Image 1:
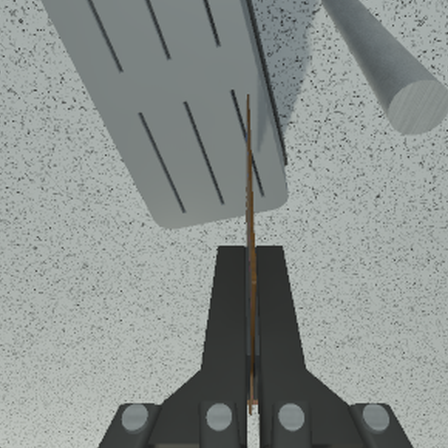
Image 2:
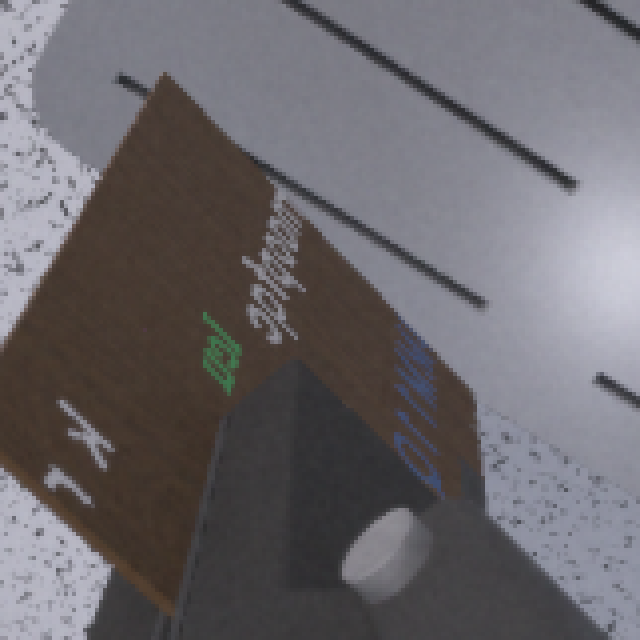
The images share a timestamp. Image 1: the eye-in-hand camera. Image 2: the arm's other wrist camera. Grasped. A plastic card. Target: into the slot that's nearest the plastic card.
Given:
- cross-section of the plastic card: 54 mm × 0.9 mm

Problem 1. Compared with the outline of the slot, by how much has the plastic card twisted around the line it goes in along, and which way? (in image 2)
Clockwise, 15°.
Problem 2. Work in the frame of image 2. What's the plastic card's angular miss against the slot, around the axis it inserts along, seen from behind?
15 degrees clockwise
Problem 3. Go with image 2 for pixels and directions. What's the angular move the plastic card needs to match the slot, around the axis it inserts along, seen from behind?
15 degrees counterclockwise
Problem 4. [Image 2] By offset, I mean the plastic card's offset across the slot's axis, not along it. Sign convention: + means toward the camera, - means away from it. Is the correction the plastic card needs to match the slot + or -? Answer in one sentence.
The correction is +.
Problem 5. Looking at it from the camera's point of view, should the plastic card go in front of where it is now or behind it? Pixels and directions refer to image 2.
front
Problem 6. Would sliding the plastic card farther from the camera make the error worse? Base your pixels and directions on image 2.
Yes
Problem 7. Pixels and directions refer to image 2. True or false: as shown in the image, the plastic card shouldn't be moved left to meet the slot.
False
